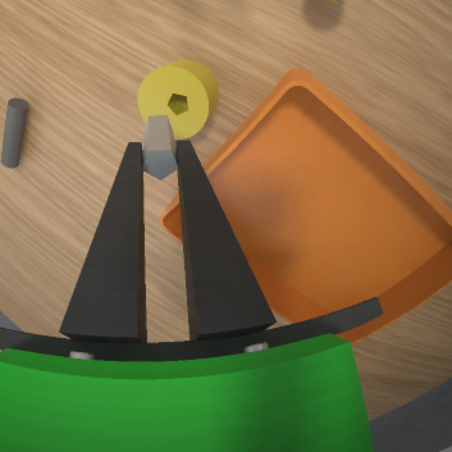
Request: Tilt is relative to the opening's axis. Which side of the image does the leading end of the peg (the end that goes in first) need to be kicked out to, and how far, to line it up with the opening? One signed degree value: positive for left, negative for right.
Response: -25°

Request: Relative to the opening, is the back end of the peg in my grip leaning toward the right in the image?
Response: Yes

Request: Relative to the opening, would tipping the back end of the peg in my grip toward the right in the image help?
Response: No

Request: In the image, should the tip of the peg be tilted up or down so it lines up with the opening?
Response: down

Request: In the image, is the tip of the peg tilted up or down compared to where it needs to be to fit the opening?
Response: up

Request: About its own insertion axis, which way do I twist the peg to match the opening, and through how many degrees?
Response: Clockwise, through 9 degrees.

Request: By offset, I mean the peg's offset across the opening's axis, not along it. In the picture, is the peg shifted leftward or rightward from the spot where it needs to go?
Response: It's shifted rightward.
